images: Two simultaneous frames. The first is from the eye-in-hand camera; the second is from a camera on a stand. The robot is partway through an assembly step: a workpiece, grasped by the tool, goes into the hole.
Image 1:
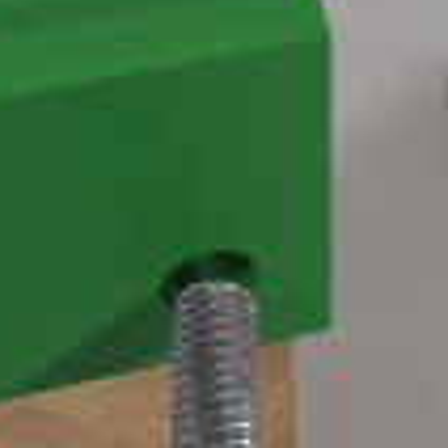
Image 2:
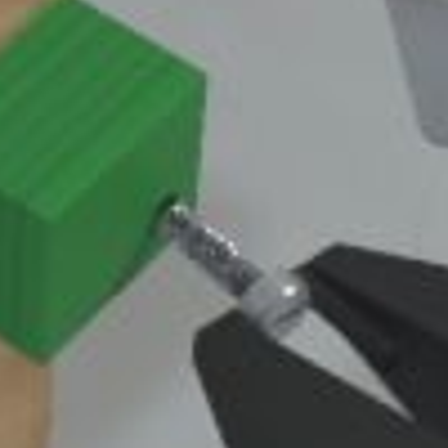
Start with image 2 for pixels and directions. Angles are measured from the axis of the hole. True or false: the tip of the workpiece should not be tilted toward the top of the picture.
True

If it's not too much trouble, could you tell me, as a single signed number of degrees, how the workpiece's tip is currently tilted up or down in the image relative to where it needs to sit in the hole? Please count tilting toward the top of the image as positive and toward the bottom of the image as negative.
+8°

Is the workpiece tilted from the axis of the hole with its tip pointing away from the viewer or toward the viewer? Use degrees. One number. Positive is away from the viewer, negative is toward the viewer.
6
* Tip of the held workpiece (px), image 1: [215, 302]
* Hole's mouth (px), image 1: [210, 283]
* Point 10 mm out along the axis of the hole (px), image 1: [237, 430]
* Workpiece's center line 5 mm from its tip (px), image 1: [215, 376]
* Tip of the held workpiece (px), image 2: [171, 218]
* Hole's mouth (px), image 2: [163, 214]
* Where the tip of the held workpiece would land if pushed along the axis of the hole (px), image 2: [163, 213]
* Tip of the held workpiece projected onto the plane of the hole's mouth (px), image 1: [211, 281]
